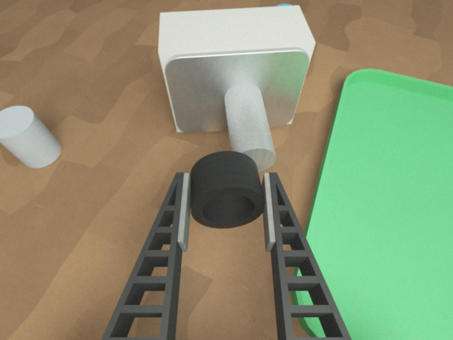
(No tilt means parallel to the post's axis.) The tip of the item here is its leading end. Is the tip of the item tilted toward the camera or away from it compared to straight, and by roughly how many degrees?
Away from the camera, 8.7°
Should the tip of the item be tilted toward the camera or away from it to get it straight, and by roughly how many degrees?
Toward the camera, 8.7°
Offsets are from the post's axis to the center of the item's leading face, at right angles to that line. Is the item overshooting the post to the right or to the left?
left
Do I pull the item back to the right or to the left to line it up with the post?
right
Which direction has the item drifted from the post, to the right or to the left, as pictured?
It has drifted to the left.
